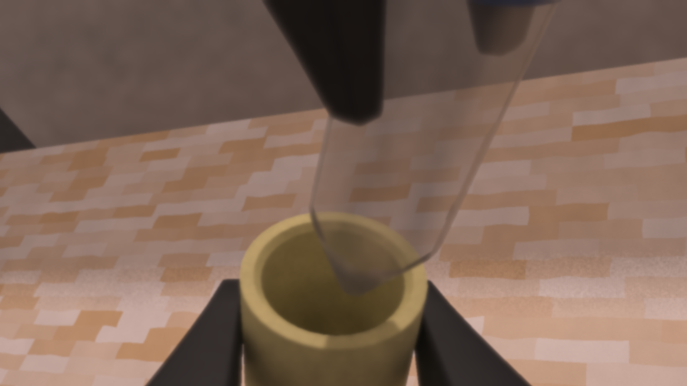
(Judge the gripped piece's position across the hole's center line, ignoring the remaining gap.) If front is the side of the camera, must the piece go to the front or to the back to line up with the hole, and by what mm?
To the back, 2.4 mm.
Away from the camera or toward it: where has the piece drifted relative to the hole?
Toward it
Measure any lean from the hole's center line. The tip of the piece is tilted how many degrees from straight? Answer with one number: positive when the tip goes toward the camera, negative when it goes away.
-8°
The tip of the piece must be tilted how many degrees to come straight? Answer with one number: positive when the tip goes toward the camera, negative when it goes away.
+8°
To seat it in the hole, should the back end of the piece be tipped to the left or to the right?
left
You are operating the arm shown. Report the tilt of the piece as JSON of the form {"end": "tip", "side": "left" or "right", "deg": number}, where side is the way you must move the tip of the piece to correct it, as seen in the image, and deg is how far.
{"end": "tip", "side": "right", "deg": 7}
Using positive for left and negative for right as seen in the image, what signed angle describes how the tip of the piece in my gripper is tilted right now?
7°
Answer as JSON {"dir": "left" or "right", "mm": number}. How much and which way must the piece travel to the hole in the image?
{"dir": "left", "mm": 3.4}
